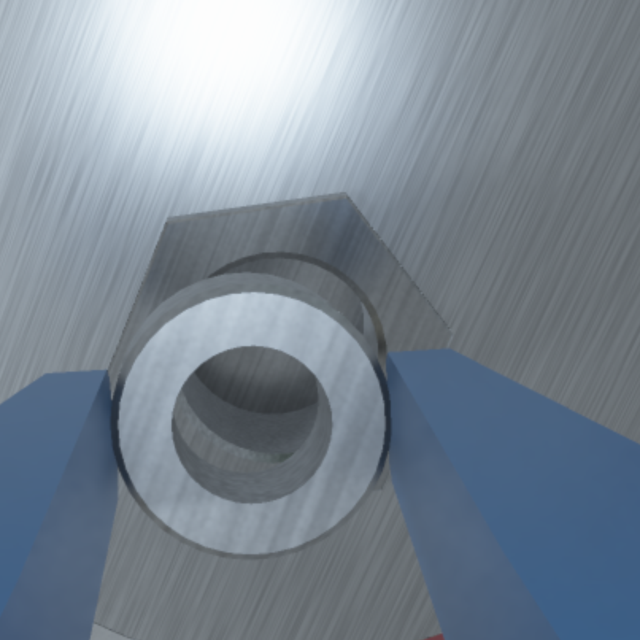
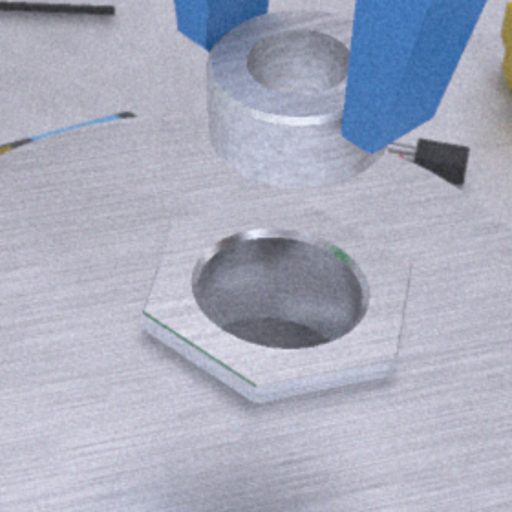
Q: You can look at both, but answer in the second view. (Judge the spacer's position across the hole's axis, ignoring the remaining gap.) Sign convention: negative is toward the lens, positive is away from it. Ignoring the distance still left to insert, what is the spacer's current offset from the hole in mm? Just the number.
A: -8.6
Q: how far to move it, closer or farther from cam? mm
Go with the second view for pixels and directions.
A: farther, 8.6 mm
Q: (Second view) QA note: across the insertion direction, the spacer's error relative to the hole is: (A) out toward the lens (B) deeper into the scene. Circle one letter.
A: A
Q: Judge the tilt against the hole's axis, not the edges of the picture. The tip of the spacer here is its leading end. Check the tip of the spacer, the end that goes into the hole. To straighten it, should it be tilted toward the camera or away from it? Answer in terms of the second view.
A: Toward the camera
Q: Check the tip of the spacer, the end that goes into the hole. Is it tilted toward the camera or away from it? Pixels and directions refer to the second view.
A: Away from it
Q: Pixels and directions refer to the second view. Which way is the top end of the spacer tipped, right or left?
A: It's tipped left.
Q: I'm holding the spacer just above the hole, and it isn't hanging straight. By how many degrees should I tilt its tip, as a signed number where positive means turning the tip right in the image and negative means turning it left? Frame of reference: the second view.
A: -6°
